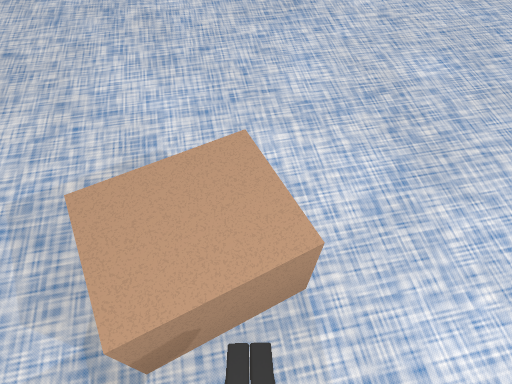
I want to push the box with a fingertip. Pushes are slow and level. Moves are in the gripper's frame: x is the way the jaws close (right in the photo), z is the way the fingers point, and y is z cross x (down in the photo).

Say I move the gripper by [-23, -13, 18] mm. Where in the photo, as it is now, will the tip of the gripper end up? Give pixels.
[183, 288]

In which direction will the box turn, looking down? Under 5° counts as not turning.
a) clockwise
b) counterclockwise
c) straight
a
